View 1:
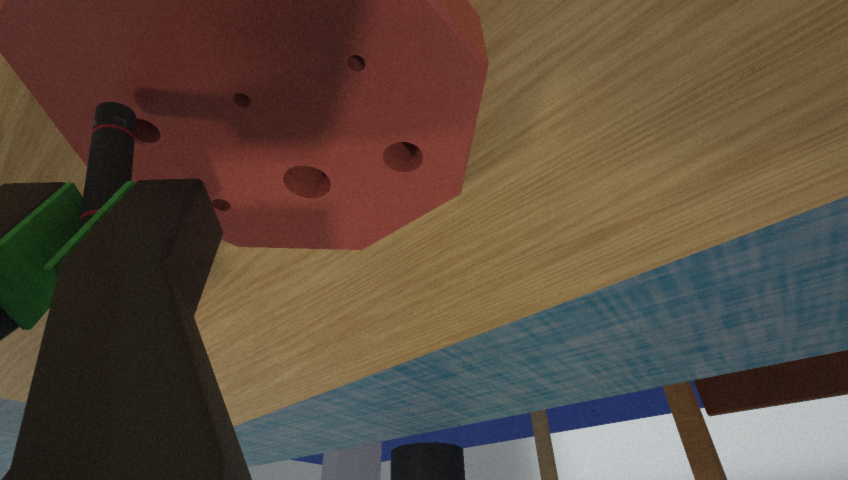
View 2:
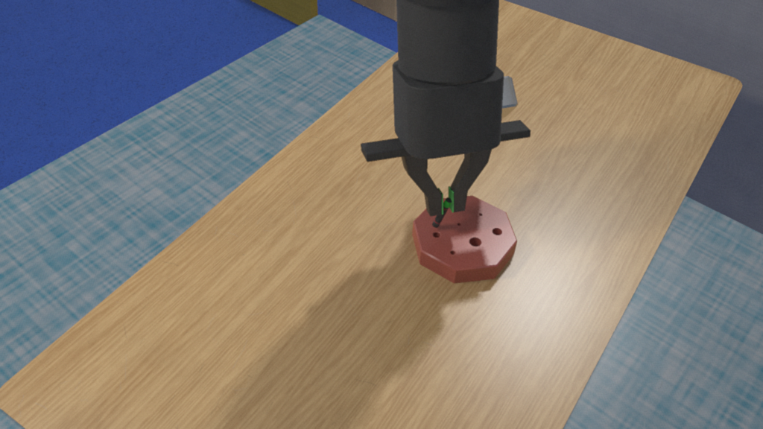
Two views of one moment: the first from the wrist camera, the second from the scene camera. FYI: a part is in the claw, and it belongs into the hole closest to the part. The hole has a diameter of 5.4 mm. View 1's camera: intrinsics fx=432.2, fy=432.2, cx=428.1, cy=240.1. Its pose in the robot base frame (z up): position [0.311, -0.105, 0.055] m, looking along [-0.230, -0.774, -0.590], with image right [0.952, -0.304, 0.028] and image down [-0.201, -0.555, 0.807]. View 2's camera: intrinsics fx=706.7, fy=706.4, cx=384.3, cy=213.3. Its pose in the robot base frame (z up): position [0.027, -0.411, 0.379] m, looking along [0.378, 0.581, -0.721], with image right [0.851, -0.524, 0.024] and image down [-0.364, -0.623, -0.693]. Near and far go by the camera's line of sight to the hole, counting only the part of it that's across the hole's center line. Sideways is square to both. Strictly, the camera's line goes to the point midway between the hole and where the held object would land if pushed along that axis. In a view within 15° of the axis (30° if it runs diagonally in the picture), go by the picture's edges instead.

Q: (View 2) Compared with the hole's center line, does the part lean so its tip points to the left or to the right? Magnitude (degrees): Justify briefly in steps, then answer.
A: Tip at (435, 225)
20 mm back along its center line: (444, 207)
If it were straight, that would be at (437, 206)
The difference has a component of 7.4 px to the right
At about 1.4 px/mm, that's 7.4 / 1.4 = 5.3 mm
Its rear end leans asin(5.3 / 20) = 15° that way, so its tip points to the left
Final answer: Left, 15°

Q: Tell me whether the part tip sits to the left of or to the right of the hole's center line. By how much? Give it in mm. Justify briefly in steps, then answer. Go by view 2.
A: Tip at (435, 225), hole at (436, 234)
Gap along the axis ≈ 3.5 mm
Pushed straight in, it lands at (435, 228)
Its miss has a component of 2.4 px to the left
Scale that way ≈ 1.36 px/mm
Offset = 2.4 / 1.36 = 1.8 mm
Final answer: Left, 1.8 mm

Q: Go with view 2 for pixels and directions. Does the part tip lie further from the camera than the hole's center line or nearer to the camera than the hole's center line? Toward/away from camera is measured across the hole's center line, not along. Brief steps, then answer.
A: View 2: tip at (435, 225), hole at (436, 234)
View 1: tip at (116, 115), hole at (142, 132)
Let g be the gap along the axis, d the offset away from view 2's camera, and s the offset to the right in view 2
s ≈ -1.8 mm
In view 2 it looks 6.9 mm out along the axis: 0.68 g + 0.74 d = 6.9
In view 1 it looks -0.7 mm out along the axis: 0.75 g - 0.61 d - 0.25 s = -0.7
Solving: g = 3.5 mm, d = 6.1 mm
Final answer: Further
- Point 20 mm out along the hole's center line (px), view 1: (92, 223)
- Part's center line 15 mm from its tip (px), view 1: (108, 189)
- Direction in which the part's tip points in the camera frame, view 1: [-0.27, -0.83, 0.48]
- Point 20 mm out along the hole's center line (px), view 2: (438, 215)
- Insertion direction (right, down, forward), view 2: [-0.02, 0.69, 0.72]
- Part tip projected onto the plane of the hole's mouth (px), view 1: (124, 101)

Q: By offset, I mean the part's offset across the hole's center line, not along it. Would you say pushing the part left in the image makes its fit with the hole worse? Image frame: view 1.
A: Yes

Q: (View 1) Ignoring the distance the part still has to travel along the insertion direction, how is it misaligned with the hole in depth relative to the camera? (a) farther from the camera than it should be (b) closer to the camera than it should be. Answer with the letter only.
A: b

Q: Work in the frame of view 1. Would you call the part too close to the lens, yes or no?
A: Yes
